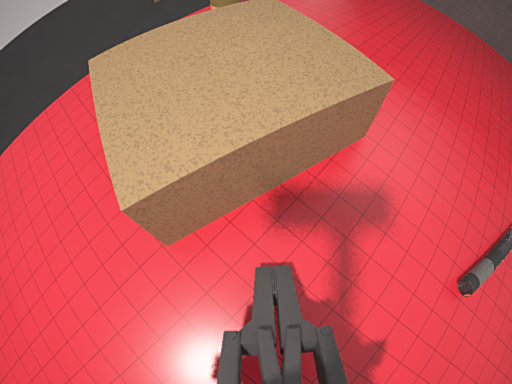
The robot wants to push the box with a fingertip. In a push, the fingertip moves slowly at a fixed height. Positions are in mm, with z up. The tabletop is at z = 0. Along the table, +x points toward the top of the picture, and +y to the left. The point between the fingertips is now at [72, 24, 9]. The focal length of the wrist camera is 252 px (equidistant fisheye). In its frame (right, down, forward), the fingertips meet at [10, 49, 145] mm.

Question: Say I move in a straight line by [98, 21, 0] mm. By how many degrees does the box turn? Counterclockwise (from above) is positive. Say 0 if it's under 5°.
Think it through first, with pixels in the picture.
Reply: The push goes from [272, 273] to [240, 139].
In the picture, it goes mostly up.
The center of mass is at [225, 88]. Projected to the push's height, it's at [228, 110].
The push's line passes through the center of mass.
Pushing up, through the center of mass, slides it with almost no turn.
Answer: 0

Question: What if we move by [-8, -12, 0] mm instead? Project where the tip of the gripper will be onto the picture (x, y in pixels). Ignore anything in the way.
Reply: [292, 286]

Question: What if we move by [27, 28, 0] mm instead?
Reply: [227, 230]
